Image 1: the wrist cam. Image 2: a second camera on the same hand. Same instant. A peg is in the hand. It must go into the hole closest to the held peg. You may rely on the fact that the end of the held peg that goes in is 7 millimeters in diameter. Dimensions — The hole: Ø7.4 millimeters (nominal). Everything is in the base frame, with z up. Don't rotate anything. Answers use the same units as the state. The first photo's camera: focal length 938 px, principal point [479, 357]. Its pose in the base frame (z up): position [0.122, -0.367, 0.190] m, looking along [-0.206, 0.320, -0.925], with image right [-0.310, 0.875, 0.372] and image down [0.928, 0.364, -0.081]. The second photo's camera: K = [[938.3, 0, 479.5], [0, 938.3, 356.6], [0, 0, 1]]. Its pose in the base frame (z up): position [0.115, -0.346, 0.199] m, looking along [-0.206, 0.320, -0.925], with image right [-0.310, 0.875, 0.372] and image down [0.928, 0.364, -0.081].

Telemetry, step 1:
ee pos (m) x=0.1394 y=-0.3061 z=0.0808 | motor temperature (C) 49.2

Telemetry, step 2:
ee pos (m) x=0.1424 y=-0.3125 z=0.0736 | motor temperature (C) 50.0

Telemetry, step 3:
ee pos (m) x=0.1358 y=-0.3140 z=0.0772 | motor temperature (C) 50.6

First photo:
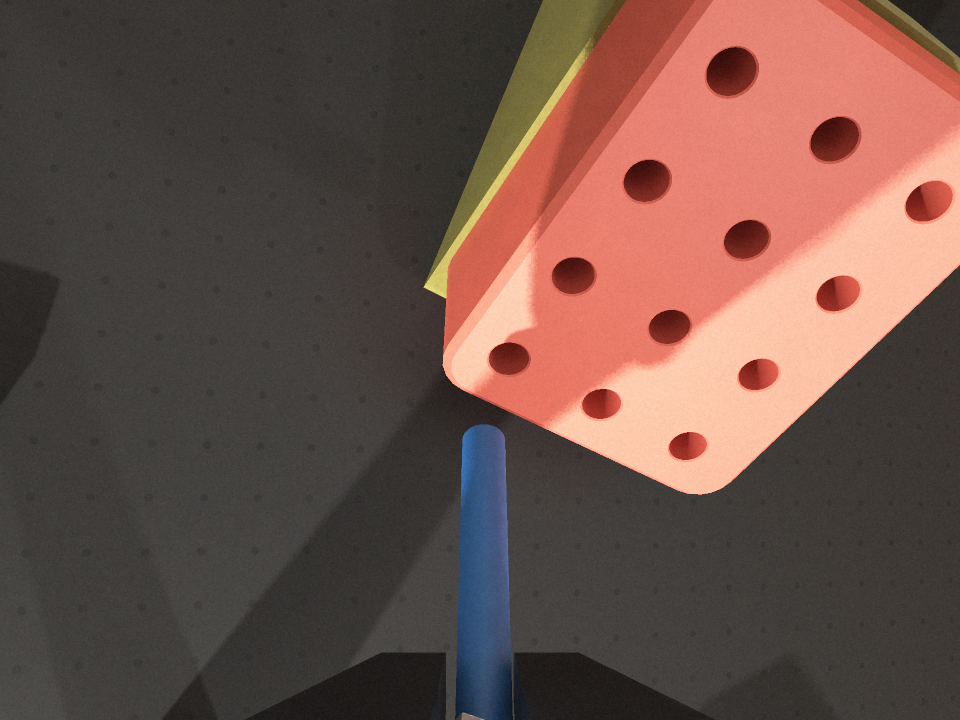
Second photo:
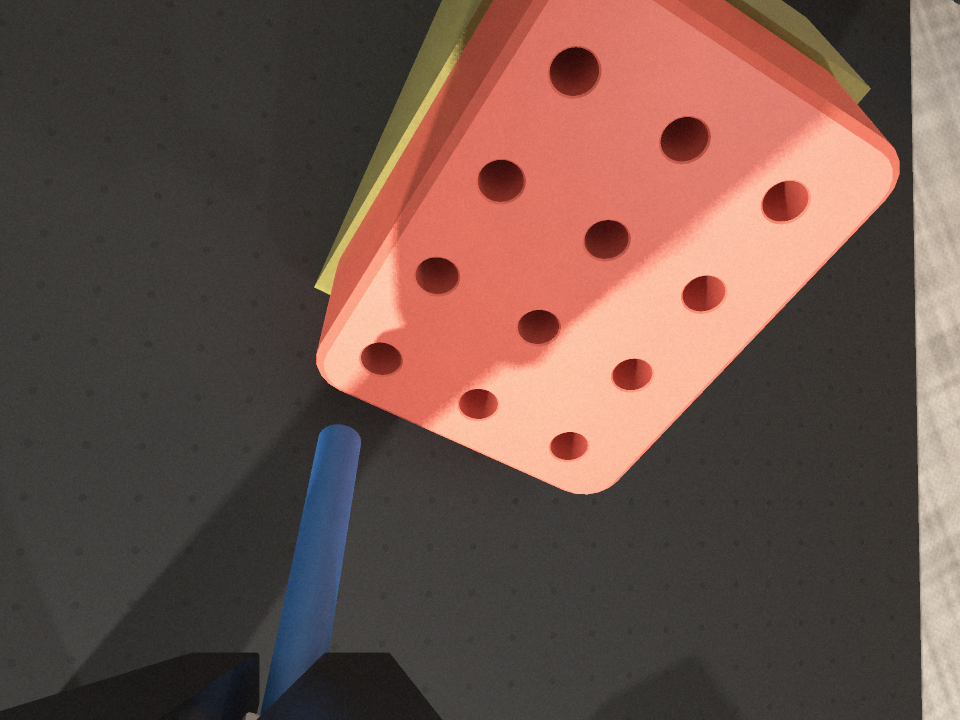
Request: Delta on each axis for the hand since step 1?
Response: x=-0.0036 y=-0.0079 z=-0.0036
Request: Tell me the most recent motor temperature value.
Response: 50.6 C
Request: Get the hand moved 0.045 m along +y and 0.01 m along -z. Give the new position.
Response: x=0.1358 y=-0.2690 z=0.0672
